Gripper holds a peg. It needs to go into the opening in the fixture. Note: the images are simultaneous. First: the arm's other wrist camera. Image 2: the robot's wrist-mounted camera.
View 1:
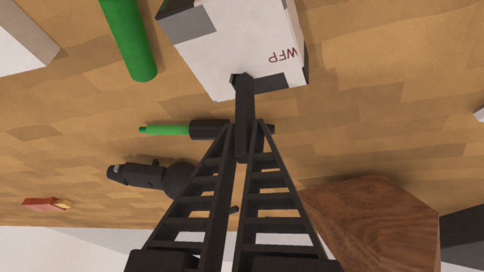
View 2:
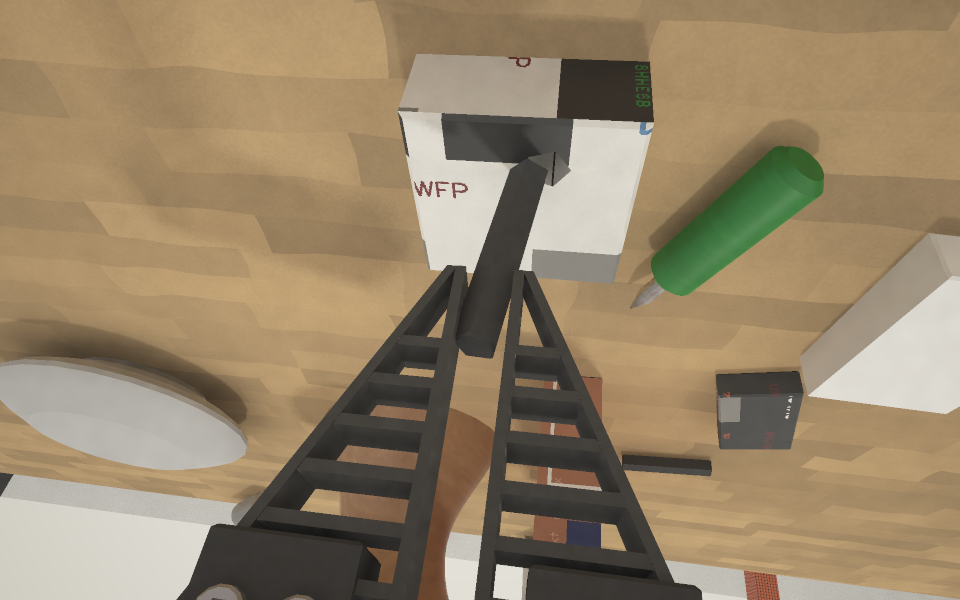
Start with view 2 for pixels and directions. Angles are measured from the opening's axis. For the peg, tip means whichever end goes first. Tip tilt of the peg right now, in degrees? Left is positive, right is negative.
-8°

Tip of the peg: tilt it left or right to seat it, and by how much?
Left by 8°

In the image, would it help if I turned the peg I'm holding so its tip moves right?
No

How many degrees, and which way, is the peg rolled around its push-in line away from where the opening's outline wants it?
27° counterclockwise.

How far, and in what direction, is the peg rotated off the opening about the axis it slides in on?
27 degrees counterclockwise

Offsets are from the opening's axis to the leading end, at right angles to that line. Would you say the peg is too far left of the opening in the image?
Yes

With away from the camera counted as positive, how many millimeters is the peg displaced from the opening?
1 mm

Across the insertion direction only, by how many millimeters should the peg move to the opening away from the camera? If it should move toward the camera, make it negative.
-1 mm

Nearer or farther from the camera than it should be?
farther
